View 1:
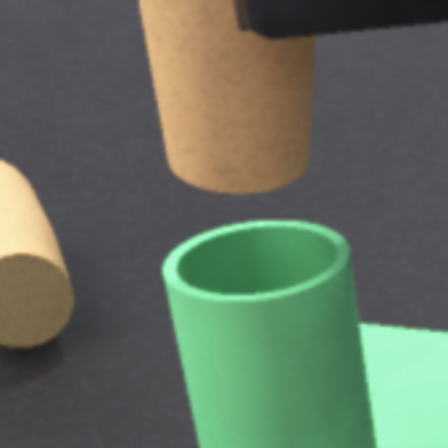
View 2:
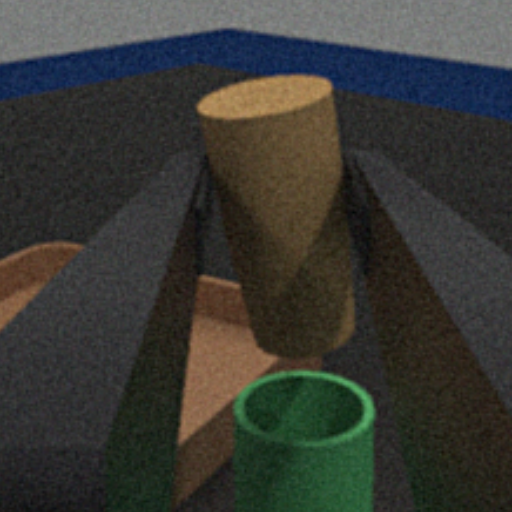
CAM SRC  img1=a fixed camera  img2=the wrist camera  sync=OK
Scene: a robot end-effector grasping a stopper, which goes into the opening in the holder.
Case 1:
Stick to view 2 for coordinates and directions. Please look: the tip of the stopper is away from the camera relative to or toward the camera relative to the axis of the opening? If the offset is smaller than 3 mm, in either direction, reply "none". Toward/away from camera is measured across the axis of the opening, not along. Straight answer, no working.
none
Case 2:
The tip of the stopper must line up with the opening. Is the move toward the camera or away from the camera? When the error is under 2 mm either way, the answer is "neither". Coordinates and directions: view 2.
neither
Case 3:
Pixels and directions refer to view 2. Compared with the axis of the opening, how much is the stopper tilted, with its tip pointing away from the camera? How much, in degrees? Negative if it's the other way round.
3
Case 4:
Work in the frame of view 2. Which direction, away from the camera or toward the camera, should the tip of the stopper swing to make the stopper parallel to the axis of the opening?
toward
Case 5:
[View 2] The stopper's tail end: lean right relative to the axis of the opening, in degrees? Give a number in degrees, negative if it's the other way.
-9
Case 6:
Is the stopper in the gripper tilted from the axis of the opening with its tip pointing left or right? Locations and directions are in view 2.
right
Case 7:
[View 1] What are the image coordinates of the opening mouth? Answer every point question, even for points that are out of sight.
(257, 259)
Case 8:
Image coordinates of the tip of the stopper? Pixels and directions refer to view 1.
(239, 158)
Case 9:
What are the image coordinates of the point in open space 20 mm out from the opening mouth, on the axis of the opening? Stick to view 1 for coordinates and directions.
(233, 122)
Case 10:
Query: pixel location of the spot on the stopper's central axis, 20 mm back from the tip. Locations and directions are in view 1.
(230, 18)
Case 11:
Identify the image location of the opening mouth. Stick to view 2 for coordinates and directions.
(303, 406)
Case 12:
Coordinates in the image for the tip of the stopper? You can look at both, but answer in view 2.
(304, 330)
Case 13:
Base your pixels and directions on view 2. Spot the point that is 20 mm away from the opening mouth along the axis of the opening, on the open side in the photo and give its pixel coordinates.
(304, 305)
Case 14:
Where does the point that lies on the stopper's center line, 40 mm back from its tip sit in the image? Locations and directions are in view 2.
(269, 125)
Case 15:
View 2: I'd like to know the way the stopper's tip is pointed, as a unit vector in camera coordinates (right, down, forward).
[0.16, 0.97, 0.20]
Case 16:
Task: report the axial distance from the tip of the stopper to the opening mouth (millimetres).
15 mm
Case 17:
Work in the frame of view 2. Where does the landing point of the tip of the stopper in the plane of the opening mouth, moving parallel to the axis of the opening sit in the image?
(303, 406)
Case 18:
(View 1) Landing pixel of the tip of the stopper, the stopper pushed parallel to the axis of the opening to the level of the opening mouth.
(256, 259)
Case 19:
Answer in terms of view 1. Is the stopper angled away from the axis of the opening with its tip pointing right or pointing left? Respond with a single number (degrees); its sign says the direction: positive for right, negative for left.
-6
